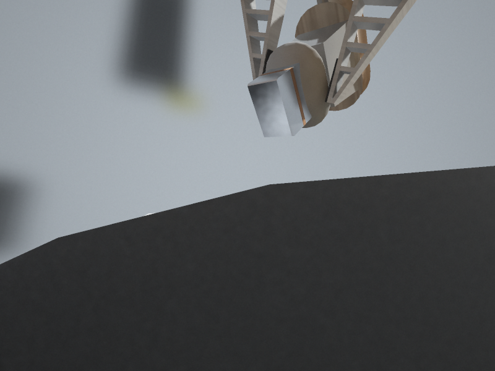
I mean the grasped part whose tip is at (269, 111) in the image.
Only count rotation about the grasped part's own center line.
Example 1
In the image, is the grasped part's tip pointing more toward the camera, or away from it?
Toward
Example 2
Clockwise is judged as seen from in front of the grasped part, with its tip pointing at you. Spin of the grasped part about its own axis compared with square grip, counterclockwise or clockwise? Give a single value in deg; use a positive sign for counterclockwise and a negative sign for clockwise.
19
